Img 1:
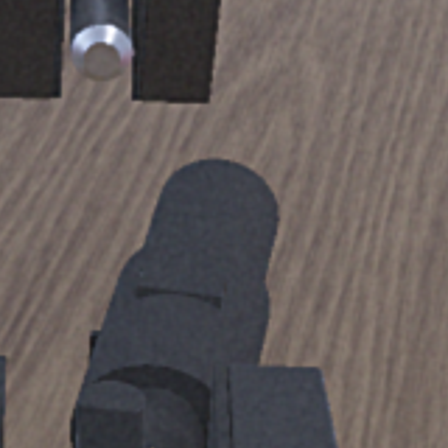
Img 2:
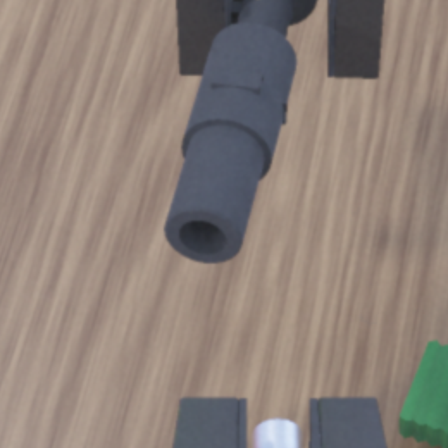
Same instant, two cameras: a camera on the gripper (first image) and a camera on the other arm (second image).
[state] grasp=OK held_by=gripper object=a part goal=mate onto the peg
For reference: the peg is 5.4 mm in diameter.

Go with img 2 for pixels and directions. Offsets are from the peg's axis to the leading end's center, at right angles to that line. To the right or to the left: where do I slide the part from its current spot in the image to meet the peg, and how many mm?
To the right, 8.6 mm
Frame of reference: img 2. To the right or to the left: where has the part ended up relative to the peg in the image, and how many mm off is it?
To the left, 8.6 mm
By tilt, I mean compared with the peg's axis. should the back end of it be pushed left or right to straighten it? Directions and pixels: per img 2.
left
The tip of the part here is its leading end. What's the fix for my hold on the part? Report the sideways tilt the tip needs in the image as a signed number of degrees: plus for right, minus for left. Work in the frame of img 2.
11°
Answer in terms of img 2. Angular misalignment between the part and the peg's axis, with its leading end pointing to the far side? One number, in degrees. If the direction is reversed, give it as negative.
0
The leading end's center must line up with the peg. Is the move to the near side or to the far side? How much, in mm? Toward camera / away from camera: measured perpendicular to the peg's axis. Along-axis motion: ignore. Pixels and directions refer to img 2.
Near side, 0.1 mm
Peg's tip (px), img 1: (101, 58)
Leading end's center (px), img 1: (218, 211)
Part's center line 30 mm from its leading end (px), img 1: (160, 415)
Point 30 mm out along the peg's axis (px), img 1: (108, 221)
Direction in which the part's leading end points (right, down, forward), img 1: [0.17, -0.46, 0.87]
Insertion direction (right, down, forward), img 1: [-0.02, -0.47, 0.88]
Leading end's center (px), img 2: (202, 237)
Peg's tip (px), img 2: (277, 426)
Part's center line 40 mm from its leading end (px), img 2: (263, 23)
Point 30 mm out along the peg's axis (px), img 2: (274, 224)
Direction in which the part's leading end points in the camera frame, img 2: [-0.18, 0.75, -0.63]
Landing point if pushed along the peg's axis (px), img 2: (198, 427)
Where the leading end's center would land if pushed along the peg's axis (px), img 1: (200, 62)
